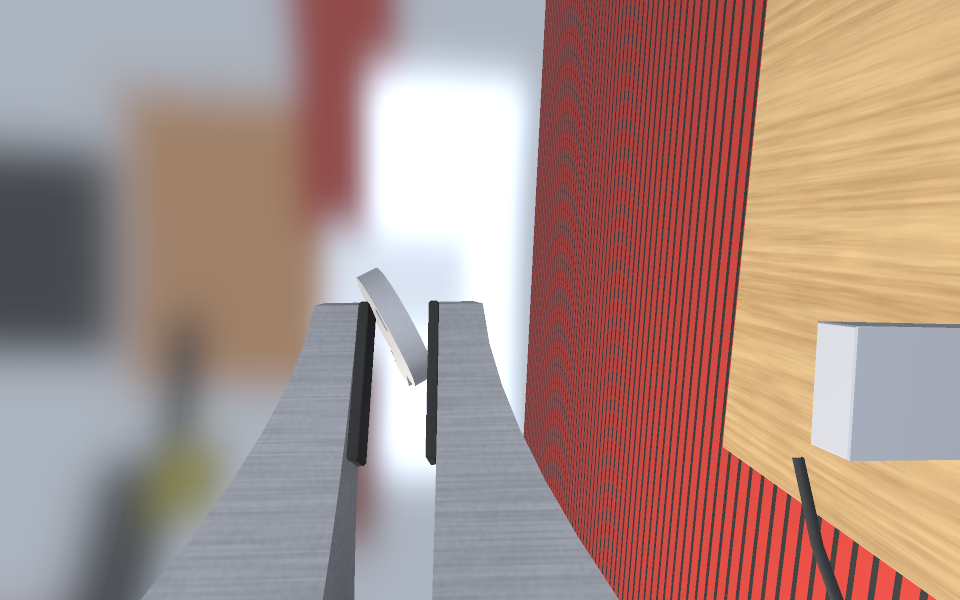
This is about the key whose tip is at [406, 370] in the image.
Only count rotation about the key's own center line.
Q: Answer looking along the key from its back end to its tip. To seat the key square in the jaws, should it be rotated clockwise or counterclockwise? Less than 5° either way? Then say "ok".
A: Clockwise

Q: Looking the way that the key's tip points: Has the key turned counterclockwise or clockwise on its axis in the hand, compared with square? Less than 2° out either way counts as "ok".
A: Counterclockwise

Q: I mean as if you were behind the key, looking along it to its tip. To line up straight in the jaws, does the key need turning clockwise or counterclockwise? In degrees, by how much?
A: Clockwise, 30.3°
